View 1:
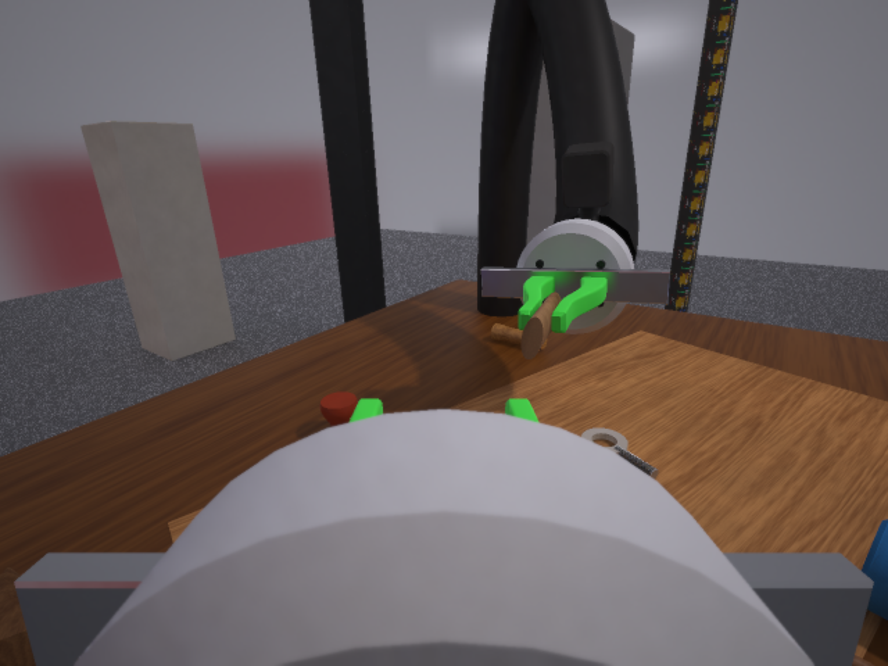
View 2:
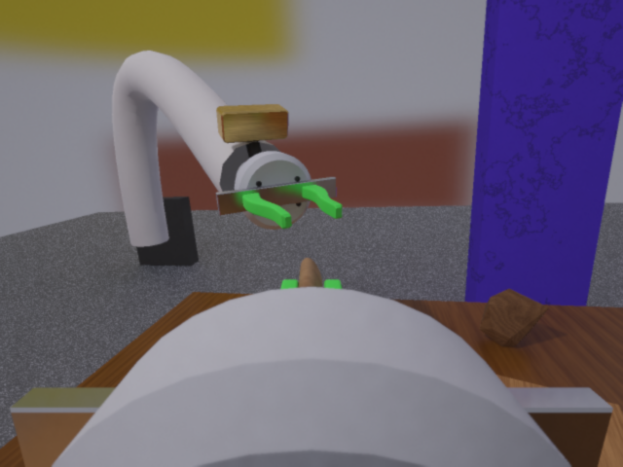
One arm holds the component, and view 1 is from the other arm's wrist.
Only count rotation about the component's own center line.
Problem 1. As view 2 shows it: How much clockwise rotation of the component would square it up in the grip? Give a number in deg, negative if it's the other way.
12
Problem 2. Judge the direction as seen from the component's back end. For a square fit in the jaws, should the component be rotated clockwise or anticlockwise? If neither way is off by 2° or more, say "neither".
Clockwise
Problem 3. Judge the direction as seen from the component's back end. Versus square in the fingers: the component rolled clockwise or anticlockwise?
Anticlockwise
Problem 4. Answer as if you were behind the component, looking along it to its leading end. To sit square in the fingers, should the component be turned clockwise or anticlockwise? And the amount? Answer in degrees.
Clockwise, 12°
